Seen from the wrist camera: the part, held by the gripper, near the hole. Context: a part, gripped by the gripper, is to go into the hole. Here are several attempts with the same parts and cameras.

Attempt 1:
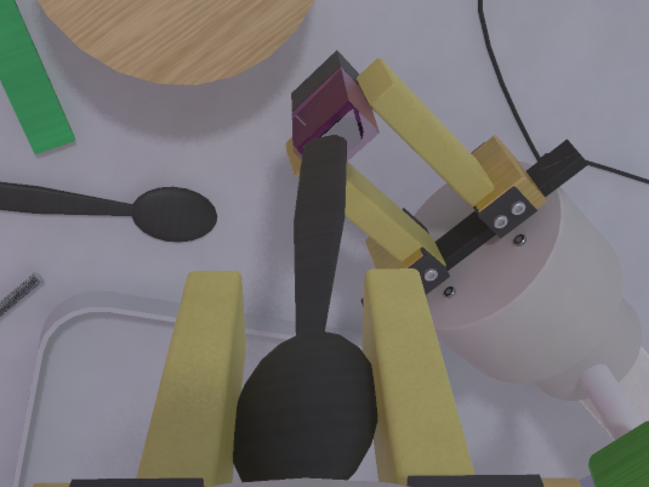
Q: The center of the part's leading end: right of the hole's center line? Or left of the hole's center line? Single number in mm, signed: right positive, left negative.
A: -3.1
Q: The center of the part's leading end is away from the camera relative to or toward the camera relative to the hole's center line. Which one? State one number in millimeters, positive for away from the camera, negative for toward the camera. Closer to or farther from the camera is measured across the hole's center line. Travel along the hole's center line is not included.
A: -4.5
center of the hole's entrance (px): (336, 142)

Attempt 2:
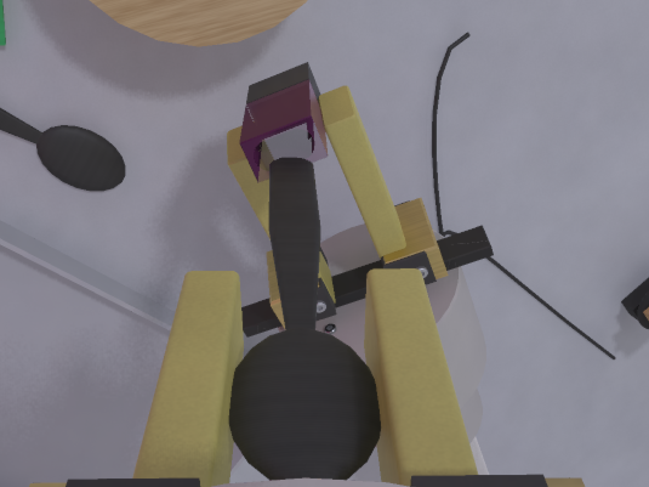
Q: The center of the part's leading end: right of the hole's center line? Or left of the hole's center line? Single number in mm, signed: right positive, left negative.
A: 2.3
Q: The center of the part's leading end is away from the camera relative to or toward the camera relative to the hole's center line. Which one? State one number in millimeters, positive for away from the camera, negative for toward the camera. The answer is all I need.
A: 2.5
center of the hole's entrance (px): (283, 150)

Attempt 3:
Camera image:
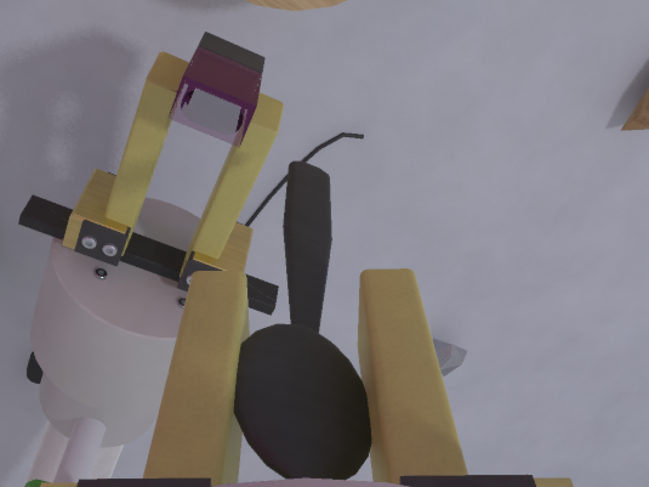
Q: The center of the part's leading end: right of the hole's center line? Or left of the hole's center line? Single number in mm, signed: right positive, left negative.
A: 31.4
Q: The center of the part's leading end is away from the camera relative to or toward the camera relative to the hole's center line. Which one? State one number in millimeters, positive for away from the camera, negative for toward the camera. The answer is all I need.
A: 10.4
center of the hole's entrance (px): (212, 112)

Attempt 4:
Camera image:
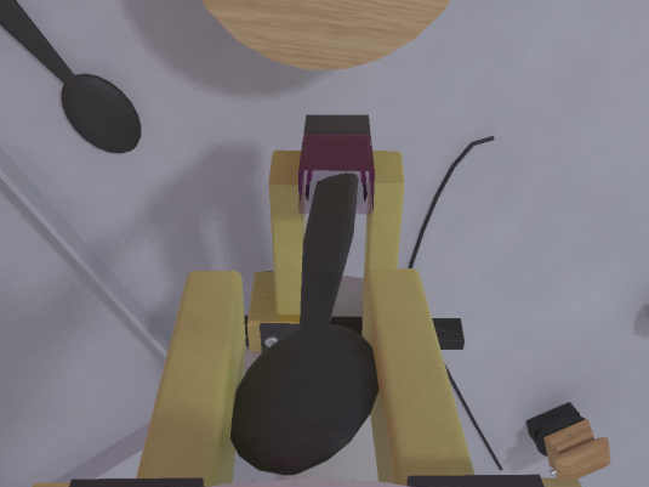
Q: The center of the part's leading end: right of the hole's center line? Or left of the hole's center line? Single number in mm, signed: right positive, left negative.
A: 0.4
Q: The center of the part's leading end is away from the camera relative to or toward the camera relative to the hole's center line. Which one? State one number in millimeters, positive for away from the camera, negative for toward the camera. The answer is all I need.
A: -5.1
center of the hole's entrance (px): (336, 193)

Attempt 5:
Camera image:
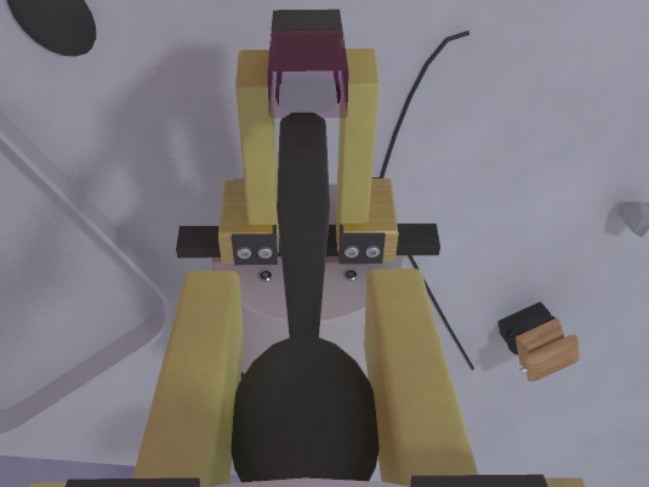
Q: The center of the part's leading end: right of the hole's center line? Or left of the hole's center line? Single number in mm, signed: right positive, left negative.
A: -1.7
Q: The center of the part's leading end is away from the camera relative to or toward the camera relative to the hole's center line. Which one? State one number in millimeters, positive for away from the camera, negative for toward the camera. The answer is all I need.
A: 4.1
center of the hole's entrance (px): (308, 95)

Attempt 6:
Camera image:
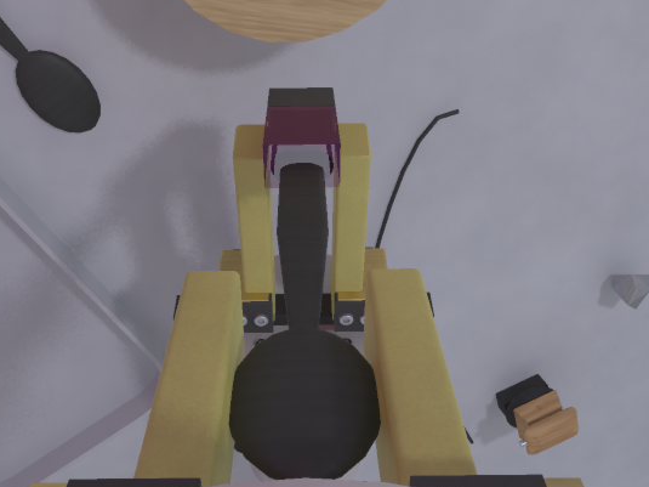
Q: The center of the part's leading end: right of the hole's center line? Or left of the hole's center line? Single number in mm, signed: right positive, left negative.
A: 0.0
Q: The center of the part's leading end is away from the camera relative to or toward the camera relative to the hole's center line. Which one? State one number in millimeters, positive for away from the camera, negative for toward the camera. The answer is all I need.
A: 0.0
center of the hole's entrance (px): (301, 166)
